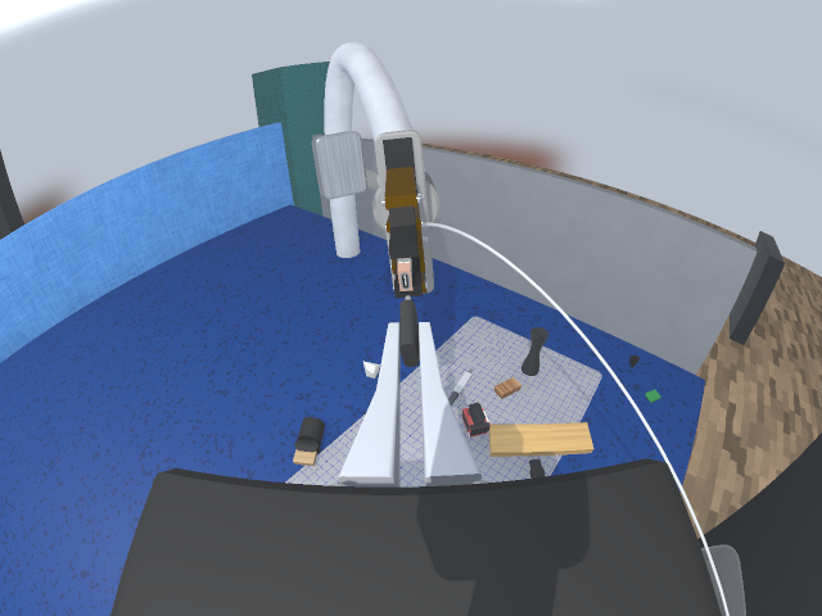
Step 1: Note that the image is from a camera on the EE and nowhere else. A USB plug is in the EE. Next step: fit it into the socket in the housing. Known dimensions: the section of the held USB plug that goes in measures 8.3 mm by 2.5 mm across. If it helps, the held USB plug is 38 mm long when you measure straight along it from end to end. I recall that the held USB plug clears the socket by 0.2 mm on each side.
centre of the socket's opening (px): (405, 281)
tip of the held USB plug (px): (409, 302)
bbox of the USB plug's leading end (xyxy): [405, 295, 412, 309]
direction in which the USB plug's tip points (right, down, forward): [-0.01, -0.59, 0.81]
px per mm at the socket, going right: 2.0
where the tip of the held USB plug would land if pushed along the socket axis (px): (408, 289)
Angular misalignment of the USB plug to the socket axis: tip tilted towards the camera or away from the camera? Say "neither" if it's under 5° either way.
neither
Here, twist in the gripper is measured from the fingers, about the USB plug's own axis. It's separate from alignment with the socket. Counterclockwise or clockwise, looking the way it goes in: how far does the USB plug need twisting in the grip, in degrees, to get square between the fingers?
clockwise, 9 degrees
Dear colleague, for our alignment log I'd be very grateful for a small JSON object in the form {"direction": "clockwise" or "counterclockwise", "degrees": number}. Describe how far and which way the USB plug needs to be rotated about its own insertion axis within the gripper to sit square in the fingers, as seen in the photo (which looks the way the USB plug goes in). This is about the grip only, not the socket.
{"direction": "clockwise", "degrees": 9}
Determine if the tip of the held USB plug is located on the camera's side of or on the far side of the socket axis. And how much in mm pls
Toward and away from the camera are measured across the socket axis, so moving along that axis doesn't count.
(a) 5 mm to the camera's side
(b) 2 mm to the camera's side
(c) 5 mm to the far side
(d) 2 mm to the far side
c
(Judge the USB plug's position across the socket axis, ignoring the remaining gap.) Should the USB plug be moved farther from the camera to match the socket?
No
